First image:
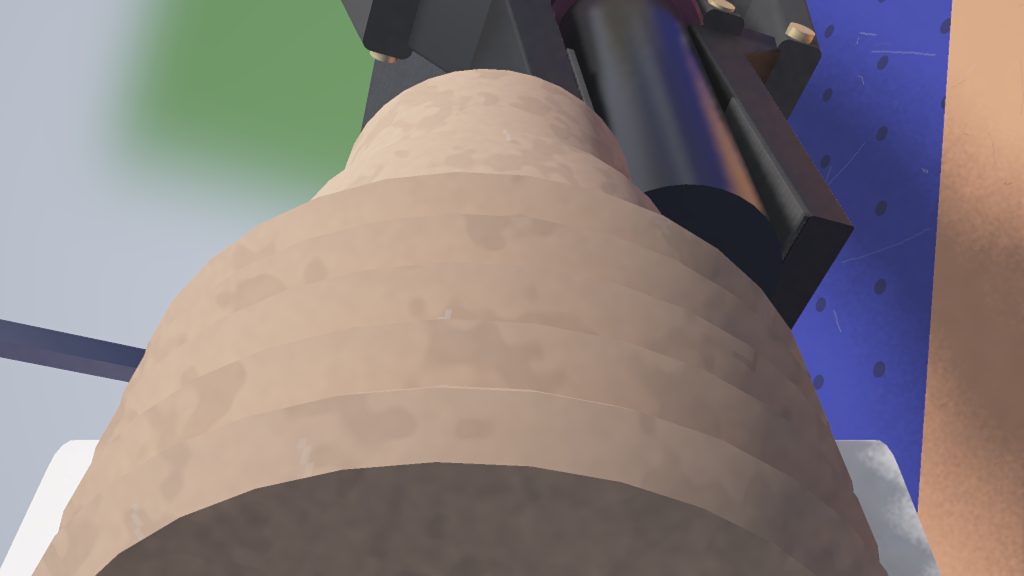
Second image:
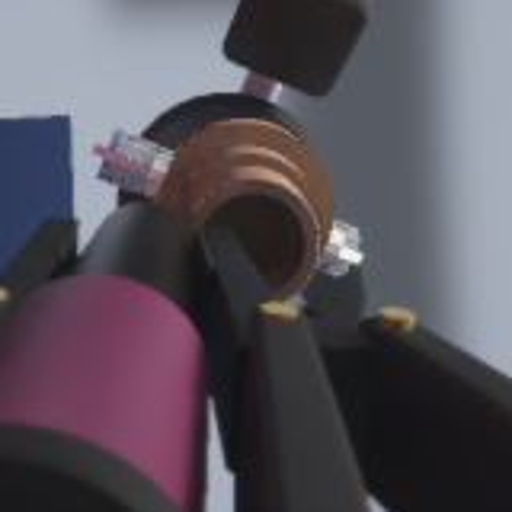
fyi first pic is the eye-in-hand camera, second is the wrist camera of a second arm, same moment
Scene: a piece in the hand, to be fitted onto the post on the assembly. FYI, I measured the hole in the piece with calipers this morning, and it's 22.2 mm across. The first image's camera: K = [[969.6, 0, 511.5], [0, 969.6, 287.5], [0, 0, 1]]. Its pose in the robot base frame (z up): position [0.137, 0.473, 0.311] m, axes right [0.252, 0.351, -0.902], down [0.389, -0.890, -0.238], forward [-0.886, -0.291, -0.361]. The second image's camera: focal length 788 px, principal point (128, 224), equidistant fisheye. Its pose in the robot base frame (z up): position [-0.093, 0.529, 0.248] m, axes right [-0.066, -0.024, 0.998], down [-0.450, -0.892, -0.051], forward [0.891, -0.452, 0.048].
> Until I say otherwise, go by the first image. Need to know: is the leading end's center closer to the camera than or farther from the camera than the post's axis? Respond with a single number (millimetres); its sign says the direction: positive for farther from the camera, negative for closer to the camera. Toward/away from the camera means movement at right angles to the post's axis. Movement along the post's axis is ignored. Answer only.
-12.6
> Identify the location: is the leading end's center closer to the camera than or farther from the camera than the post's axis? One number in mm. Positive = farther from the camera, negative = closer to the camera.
-12.6
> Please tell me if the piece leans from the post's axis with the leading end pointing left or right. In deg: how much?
0°
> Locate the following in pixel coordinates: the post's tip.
(677, 275)
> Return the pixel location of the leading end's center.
(487, 205)
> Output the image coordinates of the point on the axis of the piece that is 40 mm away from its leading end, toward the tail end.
(475, 509)
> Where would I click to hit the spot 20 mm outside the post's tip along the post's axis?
(709, 399)
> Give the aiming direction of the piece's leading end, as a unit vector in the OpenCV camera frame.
[0.00, -0.57, 0.82]
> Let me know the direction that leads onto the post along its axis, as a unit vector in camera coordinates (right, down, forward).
[0.00, -0.57, 0.82]
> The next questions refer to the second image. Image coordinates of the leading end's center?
(252, 246)
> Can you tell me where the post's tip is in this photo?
(144, 253)
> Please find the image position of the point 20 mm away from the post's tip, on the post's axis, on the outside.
(152, 233)
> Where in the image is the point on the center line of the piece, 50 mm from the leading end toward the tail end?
(243, 203)
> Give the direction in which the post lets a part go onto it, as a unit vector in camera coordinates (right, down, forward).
[-0.11, 0.20, -0.97]
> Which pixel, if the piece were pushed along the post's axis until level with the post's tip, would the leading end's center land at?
(253, 248)
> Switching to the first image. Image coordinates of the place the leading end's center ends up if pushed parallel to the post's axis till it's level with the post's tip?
(488, 194)
